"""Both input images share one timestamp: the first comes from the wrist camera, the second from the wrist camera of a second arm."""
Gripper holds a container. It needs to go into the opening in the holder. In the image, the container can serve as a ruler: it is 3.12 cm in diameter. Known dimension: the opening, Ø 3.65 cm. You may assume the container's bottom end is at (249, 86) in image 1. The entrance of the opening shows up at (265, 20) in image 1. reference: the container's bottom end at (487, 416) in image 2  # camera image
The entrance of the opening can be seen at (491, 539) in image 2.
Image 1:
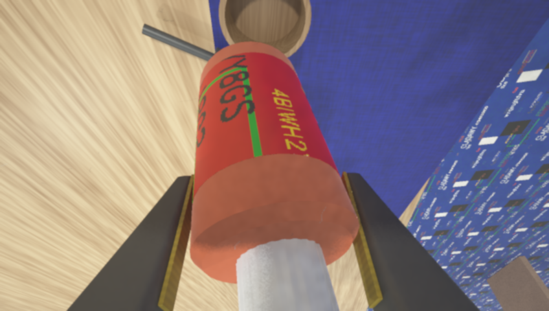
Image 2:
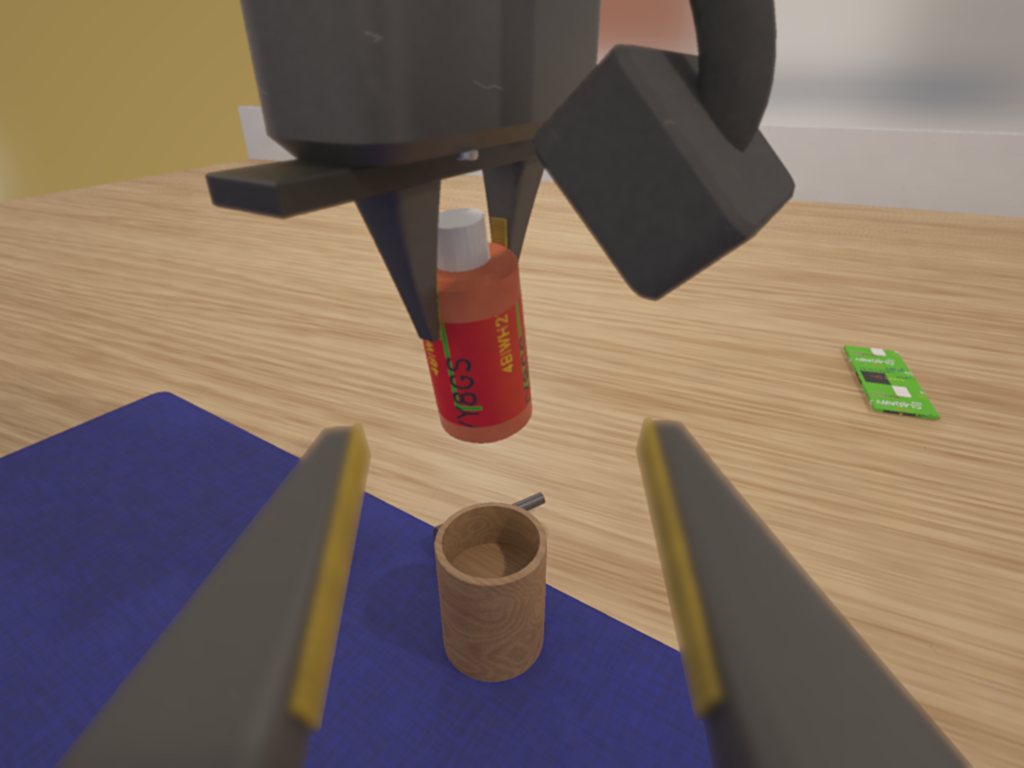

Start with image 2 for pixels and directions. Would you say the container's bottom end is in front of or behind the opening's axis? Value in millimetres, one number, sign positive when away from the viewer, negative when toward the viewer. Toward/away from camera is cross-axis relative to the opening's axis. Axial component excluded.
6.8
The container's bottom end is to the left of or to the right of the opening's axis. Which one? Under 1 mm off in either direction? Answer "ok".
ok
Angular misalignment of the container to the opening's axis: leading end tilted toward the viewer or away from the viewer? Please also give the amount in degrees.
6 deg away
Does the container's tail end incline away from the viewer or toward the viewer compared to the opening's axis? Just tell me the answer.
Toward
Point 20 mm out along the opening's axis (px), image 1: (265, 37)
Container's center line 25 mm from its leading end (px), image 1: (258, 138)
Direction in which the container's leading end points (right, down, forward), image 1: [-0.16, -0.73, 0.66]
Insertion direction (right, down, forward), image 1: [-0.03, -0.72, 0.69]
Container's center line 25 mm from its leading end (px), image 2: (477, 354)
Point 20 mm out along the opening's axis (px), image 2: (489, 498)
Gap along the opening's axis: 49.8 mm
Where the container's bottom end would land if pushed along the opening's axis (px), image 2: (490, 526)
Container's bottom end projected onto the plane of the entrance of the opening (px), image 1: (253, 29)
